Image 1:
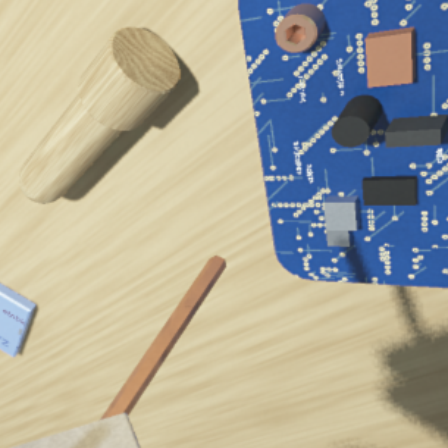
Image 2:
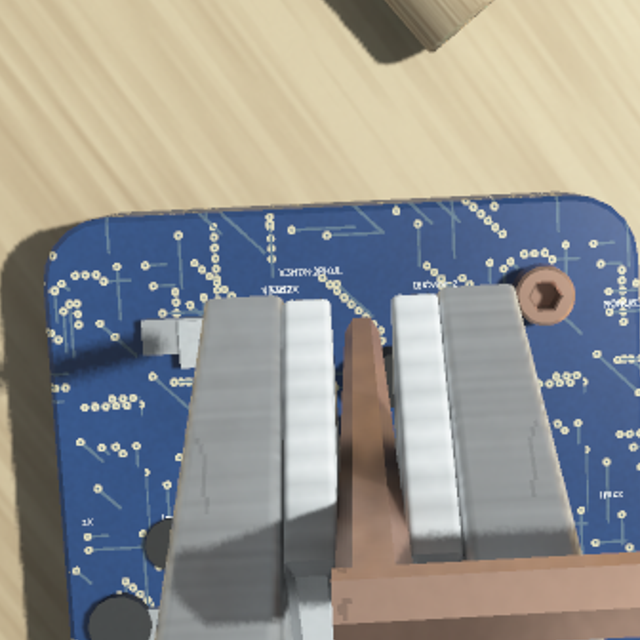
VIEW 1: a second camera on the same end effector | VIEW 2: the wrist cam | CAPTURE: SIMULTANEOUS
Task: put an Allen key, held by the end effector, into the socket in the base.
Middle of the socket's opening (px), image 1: [295, 35]
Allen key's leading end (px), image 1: [218, 261]
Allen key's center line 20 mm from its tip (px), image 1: [169, 334]
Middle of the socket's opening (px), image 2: [545, 296]
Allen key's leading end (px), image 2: [362, 332]
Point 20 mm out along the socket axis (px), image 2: [570, 316]
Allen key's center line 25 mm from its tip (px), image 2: [364, 375]
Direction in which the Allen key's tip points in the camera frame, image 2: [-0.03, -0.13, 0.99]
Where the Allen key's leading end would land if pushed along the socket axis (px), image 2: [360, 289]
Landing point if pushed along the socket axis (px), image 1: [296, 144]

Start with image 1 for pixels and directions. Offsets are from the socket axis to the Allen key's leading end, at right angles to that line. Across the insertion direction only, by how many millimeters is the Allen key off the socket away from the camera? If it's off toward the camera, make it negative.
+18.4 mm

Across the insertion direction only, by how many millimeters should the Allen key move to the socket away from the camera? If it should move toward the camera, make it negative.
-18.4 mm

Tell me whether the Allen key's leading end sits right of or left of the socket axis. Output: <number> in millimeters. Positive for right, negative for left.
12.0

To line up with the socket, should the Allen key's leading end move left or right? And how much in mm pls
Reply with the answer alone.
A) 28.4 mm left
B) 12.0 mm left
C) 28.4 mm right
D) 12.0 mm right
B

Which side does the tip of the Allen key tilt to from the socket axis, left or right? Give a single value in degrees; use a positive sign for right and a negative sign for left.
0

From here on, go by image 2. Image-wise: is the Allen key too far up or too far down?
Too far up

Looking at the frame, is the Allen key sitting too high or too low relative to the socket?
Too high
